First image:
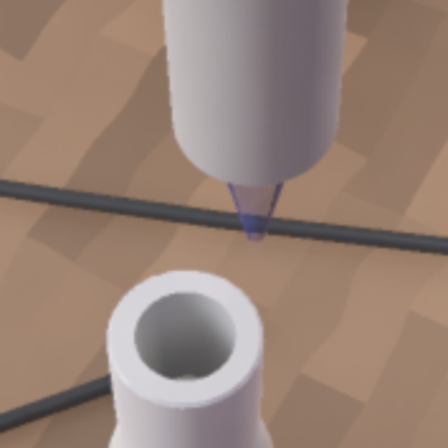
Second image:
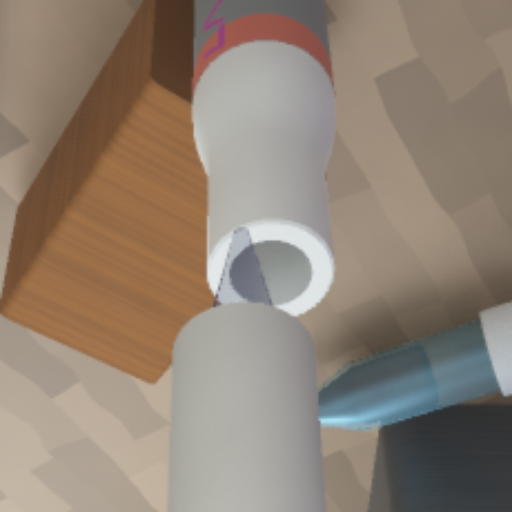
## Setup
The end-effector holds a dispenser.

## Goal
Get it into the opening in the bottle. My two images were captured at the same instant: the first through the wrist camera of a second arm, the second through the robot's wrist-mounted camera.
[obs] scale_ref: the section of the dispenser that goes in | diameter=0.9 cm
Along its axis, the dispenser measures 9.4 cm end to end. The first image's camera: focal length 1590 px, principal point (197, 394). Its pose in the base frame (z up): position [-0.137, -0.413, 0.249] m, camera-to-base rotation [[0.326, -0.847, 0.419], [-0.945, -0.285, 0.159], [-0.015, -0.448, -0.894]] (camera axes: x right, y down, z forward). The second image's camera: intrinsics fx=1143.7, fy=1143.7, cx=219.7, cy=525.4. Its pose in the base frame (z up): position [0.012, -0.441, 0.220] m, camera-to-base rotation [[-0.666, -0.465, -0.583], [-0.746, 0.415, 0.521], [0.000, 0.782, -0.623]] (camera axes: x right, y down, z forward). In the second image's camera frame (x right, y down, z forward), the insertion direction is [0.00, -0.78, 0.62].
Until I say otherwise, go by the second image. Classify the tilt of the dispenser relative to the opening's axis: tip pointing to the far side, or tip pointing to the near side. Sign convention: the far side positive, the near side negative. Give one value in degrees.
-1
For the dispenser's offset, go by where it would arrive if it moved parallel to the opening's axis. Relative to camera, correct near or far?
Far
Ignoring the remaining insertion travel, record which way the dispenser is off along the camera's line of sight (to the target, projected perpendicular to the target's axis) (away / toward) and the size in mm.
Toward, 11 mm
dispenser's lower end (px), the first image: (256, 234)
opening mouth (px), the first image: (185, 335)
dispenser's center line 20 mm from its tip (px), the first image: (255, 119)
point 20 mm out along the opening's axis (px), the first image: (180, 231)
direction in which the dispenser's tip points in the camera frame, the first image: [0.04, 0.44, 0.90]
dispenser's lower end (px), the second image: (241, 233)
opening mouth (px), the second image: (270, 274)
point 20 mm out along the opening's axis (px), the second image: (275, 384)
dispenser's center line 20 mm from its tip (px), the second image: (243, 353)
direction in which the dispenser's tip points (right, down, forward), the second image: [0.00, -0.80, 0.61]
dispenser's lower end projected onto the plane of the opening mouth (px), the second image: (240, 203)
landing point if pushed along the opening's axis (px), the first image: (255, 263)
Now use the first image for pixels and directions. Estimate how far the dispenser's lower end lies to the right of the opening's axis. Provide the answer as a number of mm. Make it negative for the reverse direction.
7
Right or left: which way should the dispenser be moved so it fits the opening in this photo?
left
